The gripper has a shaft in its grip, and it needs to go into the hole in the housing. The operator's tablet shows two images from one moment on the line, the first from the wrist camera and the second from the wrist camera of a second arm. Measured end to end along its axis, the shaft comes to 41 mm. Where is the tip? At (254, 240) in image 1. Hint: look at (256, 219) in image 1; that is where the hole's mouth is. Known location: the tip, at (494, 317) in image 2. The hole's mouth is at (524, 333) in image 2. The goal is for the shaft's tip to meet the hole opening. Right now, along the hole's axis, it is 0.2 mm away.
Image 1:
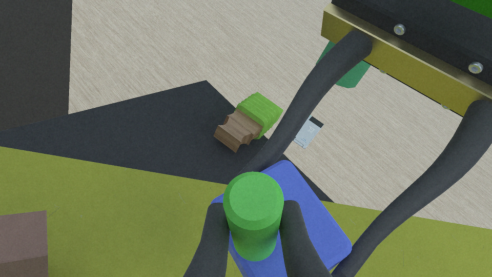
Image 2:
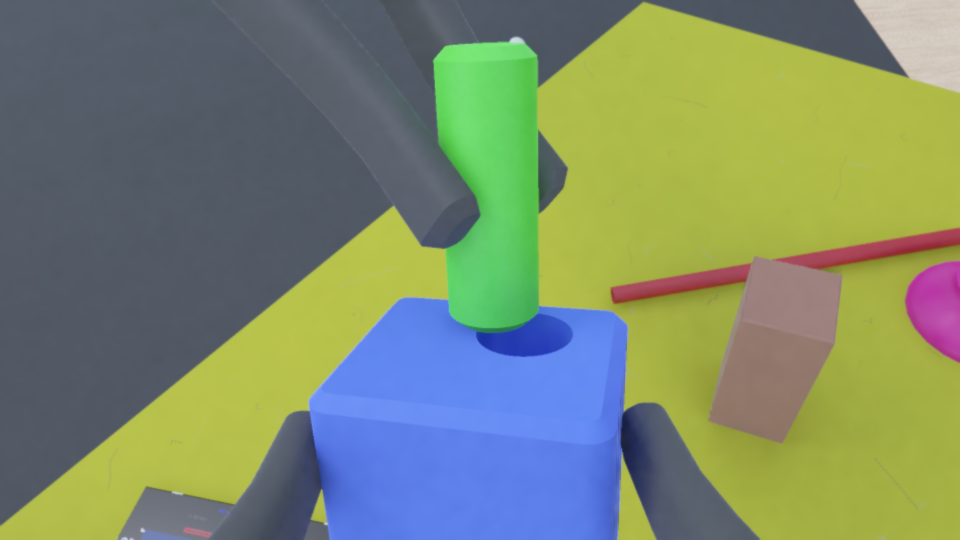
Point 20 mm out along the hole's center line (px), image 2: (522, 206)
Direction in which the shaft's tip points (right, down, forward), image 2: [0.04, 0.93, 0.36]
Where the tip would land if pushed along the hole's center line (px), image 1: (254, 240)
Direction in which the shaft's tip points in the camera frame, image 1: [0.03, 0.50, 0.87]
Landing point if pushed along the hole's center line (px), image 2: (494, 318)
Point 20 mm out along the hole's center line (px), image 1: (256, 199)
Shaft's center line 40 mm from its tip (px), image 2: (485, 55)
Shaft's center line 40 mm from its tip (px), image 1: (253, 199)
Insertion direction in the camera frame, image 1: [0.03, 0.50, 0.87]
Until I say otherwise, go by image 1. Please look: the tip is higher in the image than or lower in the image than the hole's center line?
Lower
